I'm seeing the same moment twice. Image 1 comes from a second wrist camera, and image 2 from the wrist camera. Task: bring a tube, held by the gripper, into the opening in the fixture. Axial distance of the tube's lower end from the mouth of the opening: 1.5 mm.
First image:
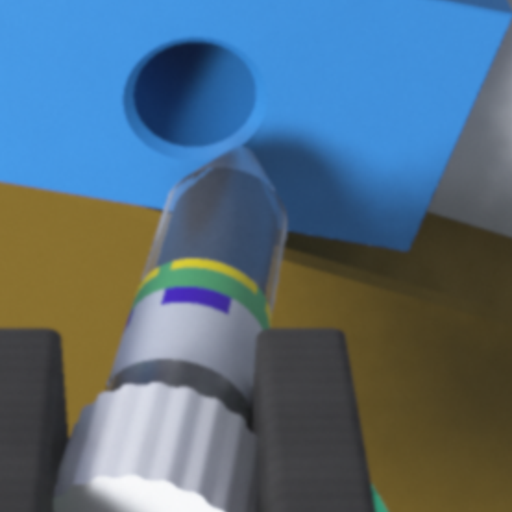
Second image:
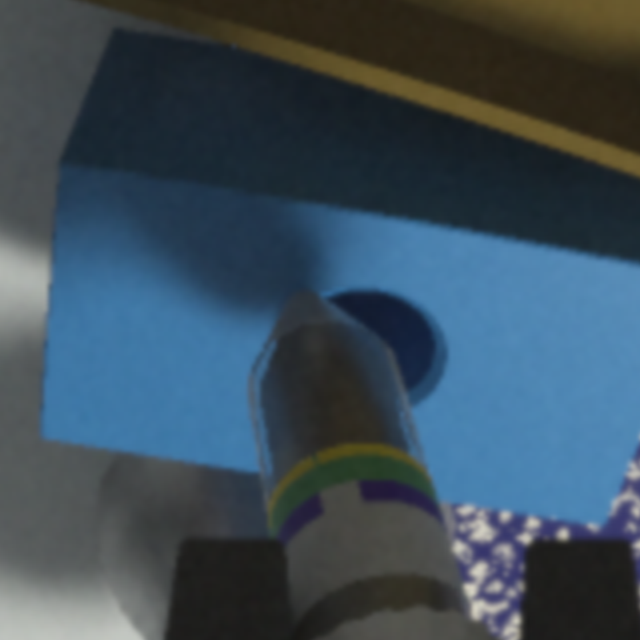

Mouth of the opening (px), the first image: [195, 101]
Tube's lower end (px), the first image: [240, 158]
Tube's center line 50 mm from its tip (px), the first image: [175, 421]
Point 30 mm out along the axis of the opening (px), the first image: [201, 241]
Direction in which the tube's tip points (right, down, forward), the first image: [0.19, -0.61, 0.77]
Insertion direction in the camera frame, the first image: [0.00, -0.63, 0.77]
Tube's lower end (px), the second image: [304, 304]
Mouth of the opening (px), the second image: [363, 355]
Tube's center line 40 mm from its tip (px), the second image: [365, 563]
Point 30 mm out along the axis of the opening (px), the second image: [357, 539]
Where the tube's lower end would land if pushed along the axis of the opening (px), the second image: [305, 297]
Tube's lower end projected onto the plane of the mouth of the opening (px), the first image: [240, 152]
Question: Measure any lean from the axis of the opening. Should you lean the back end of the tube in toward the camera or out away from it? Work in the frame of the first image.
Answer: away
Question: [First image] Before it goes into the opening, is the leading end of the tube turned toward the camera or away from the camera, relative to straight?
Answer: away
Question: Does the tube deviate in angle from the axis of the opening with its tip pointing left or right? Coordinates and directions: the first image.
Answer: Right
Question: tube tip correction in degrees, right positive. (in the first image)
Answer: -11
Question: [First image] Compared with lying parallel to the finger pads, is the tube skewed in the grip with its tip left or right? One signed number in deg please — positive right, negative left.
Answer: 11
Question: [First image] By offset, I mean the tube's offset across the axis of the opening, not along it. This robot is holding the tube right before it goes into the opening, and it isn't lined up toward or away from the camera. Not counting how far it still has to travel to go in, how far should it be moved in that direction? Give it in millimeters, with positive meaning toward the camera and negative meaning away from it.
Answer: +8.7 mm
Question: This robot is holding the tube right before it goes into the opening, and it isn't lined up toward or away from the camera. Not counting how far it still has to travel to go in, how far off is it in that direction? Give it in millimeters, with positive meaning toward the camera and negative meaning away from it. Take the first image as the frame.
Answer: -8.7 mm
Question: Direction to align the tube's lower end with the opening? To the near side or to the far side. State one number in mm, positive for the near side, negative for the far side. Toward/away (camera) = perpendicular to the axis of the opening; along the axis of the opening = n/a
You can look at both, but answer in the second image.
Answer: -7.6
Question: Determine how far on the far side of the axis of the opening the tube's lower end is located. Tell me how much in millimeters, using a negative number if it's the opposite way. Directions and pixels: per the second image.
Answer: -7.6
